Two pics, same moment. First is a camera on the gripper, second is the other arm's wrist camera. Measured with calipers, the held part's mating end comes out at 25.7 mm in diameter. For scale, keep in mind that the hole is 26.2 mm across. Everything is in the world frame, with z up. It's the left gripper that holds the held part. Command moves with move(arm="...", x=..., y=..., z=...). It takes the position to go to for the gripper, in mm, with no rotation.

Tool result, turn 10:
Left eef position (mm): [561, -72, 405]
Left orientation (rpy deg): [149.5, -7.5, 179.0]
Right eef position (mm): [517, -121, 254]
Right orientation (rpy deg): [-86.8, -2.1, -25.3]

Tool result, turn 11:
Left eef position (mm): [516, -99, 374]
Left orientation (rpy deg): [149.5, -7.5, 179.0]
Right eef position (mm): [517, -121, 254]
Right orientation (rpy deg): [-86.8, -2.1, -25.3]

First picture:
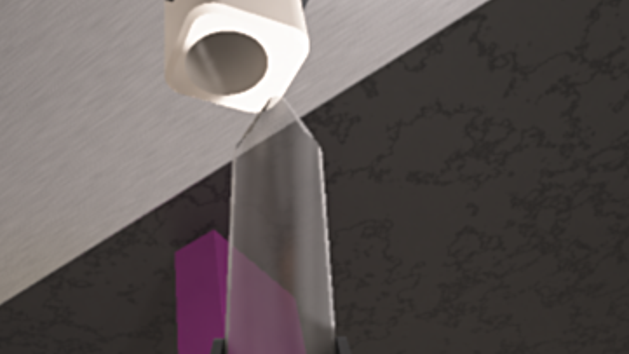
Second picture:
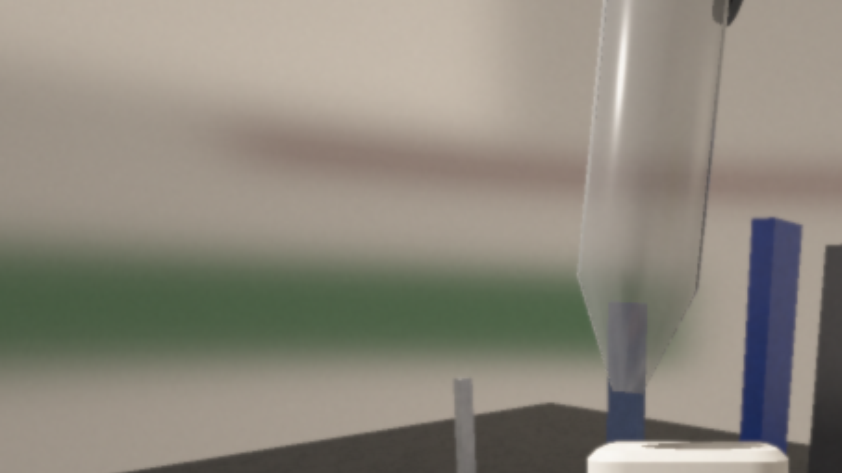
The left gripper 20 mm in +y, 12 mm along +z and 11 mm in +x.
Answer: move(arm="left", x=527, y=-79, z=386)
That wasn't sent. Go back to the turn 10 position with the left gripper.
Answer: move(arm="left", x=561, y=-72, z=405)
